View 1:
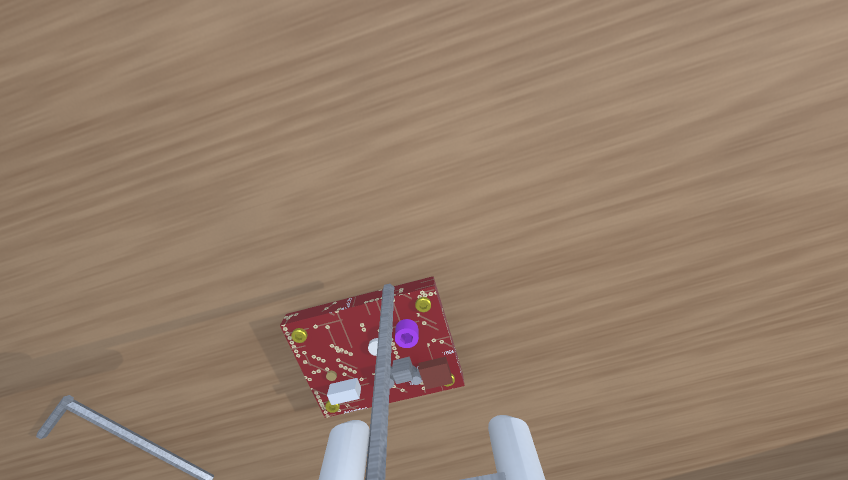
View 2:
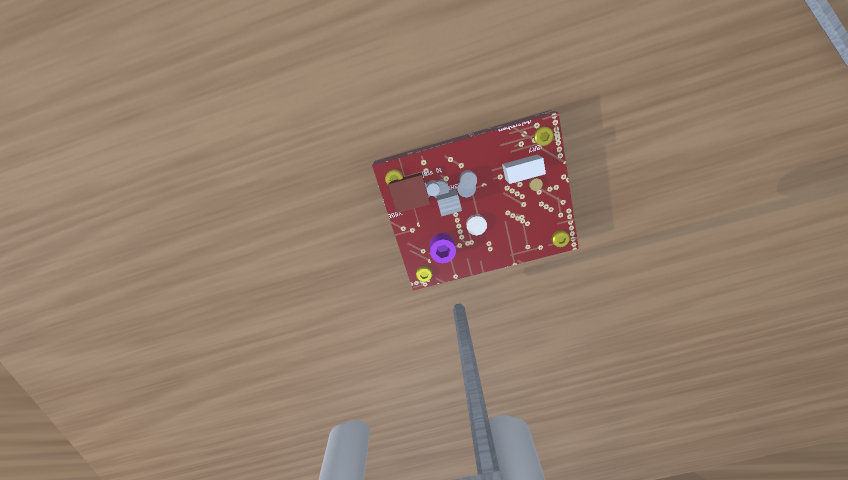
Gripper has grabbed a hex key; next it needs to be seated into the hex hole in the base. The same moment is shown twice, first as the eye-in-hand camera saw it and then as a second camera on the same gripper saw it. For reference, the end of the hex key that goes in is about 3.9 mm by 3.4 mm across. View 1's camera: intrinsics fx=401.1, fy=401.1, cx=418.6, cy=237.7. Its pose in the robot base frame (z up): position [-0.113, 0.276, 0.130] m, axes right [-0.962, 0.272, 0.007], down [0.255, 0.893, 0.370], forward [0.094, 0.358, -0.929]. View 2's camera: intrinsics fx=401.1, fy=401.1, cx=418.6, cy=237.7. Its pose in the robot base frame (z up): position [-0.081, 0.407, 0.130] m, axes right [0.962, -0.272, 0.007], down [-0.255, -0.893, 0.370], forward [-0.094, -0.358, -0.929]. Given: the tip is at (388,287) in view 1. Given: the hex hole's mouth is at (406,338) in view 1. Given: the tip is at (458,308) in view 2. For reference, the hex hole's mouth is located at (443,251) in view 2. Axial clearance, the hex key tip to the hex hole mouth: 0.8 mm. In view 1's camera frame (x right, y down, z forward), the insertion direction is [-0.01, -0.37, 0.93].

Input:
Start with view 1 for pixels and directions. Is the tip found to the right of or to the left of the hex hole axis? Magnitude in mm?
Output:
Left, 7.3 mm
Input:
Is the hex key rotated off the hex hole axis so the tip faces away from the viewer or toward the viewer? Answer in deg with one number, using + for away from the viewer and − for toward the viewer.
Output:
-5
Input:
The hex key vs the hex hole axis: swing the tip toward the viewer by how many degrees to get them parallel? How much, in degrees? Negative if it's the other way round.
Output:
-5
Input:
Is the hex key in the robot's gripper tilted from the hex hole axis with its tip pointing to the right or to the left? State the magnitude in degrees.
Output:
Left, 2 degrees
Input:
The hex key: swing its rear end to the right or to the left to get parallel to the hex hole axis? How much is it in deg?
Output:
Left, 2 degrees
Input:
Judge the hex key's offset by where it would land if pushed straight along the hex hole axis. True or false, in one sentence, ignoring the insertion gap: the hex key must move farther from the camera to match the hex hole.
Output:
True, it must move farther from the camera.
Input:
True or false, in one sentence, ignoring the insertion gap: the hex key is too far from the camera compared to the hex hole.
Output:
False, it is not too far from the camera.
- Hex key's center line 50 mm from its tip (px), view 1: (379,420)
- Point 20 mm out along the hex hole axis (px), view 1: (405,378)
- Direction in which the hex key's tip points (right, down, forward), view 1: [-0.03, -0.46, 0.89]
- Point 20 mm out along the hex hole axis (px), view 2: (447,281)
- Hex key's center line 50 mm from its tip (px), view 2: (477,413)
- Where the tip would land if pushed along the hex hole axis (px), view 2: (458,306)
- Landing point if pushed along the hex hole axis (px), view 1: (388,286)
